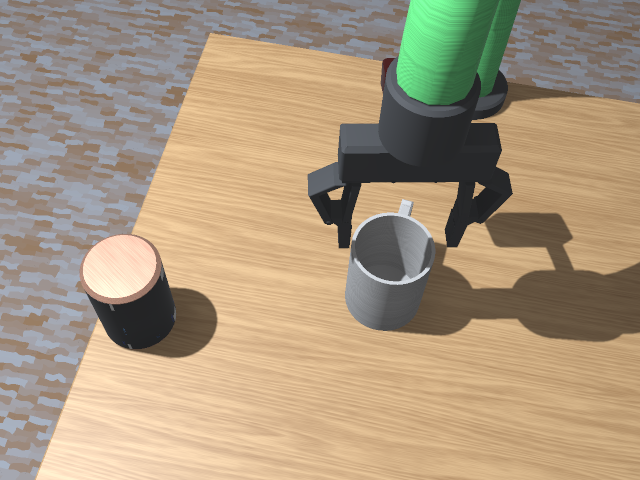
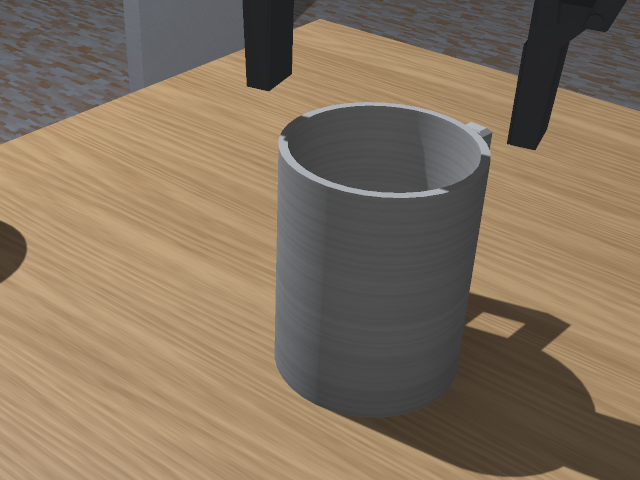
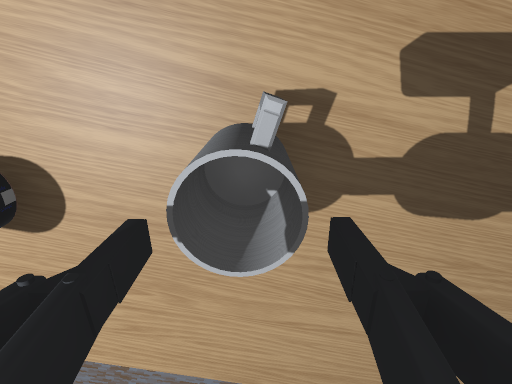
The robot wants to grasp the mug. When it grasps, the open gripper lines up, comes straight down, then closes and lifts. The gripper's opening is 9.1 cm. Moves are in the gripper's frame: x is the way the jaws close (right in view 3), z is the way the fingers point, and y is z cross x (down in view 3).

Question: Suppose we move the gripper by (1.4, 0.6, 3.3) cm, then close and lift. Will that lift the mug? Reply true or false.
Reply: false

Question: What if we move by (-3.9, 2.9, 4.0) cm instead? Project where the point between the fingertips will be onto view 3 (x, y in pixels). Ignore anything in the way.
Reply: (188, 241)

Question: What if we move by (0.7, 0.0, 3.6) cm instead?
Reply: (254, 205)

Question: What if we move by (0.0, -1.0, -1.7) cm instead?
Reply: (235, 235)

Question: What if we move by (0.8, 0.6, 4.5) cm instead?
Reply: (256, 207)
